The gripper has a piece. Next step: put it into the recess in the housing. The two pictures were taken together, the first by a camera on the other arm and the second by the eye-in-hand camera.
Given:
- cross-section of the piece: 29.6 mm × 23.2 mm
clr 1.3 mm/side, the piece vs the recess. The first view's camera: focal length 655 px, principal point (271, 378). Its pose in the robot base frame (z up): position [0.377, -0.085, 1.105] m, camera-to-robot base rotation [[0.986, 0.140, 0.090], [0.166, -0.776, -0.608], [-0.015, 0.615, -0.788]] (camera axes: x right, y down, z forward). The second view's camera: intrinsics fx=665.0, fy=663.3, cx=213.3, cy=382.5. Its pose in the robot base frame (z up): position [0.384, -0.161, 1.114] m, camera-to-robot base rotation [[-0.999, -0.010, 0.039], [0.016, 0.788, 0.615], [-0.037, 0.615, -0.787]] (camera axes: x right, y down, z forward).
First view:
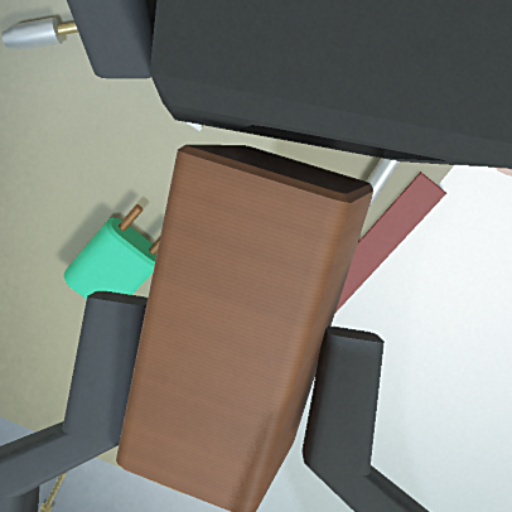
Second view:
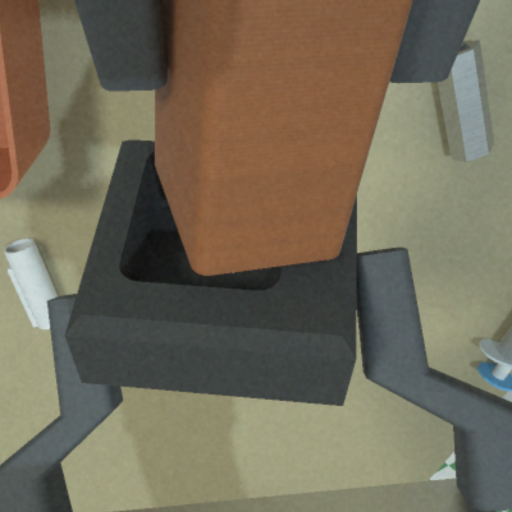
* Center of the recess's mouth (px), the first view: (329, 144)
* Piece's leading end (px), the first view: (288, 166)
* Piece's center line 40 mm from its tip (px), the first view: (223, 410)
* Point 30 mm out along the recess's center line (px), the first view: (293, 341)
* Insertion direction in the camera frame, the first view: [0.17, -0.94, -0.31]
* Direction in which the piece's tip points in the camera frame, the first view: [0.26, -0.89, -0.38]
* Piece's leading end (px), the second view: (242, 208)
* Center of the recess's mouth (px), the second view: (208, 213)
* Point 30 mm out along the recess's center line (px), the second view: (202, 40)
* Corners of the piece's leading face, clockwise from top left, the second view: (158, 164), (278, 152), (336, 258), (198, 276)
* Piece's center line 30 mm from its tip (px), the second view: (267, 13)
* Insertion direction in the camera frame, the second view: [0.02, 0.54, 0.84]
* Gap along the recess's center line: 4.0 mm
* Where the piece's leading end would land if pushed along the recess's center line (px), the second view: (242, 227)
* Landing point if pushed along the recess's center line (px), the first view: (293, 136)

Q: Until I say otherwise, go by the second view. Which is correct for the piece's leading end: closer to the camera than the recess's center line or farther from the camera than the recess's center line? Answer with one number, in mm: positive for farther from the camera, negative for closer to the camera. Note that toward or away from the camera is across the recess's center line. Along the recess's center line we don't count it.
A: -3.3

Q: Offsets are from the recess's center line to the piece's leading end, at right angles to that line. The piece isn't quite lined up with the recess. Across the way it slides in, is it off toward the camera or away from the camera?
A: toward

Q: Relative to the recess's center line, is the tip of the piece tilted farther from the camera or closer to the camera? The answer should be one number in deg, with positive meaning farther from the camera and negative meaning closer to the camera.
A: -5.2

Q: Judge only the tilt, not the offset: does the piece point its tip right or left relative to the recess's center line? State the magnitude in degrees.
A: Left, 5.3 degrees

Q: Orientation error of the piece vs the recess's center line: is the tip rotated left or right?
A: Left

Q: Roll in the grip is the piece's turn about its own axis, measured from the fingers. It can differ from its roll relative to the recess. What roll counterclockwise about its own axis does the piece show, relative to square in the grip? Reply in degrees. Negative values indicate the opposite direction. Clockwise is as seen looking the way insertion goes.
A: 15.1

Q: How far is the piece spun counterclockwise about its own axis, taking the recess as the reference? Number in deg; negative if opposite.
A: 21.7

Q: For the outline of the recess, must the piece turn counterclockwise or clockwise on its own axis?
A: Clockwise

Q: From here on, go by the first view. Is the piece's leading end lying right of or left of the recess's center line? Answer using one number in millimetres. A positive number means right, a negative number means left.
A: -5.3

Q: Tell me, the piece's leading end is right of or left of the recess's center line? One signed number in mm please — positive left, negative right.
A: 5.3
